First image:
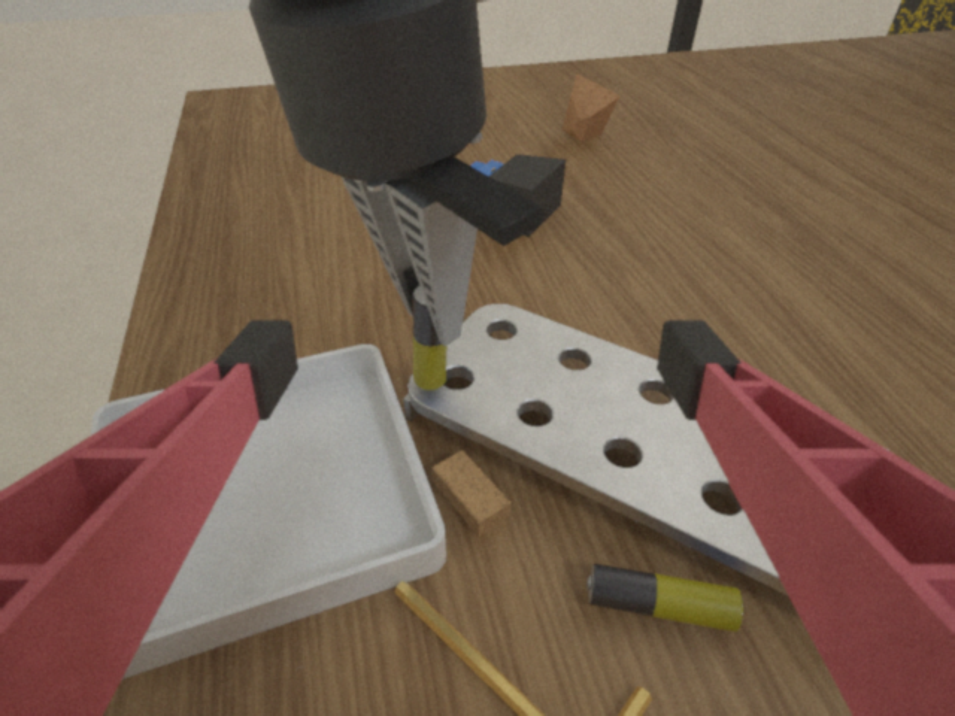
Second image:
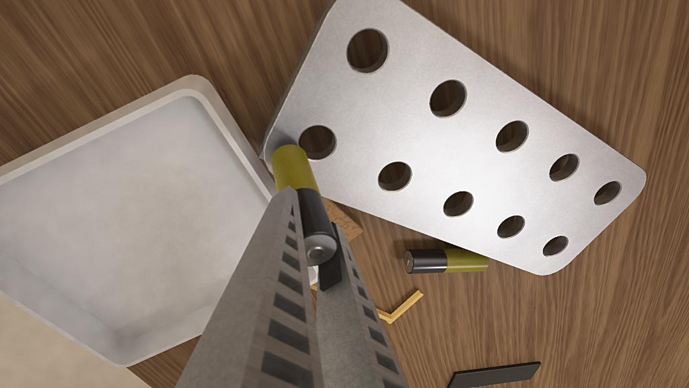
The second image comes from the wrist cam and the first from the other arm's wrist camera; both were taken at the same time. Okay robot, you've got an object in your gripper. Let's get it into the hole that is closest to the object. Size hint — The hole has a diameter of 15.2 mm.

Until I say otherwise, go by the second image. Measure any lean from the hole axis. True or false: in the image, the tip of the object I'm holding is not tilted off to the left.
False
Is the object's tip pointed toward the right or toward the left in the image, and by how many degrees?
Toward the left, 3°
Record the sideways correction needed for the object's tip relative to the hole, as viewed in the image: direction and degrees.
Right, 3°
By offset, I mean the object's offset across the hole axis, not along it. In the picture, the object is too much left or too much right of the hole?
Too much left
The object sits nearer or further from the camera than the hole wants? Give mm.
Further, 2.3 mm.
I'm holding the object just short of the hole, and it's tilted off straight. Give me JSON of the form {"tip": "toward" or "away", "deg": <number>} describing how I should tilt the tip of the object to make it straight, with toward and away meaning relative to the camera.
{"tip": "away", "deg": 6}
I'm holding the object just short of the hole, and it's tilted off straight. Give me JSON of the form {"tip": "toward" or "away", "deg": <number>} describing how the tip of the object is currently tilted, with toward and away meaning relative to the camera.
{"tip": "toward", "deg": 6}
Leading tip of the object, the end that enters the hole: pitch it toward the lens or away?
Away
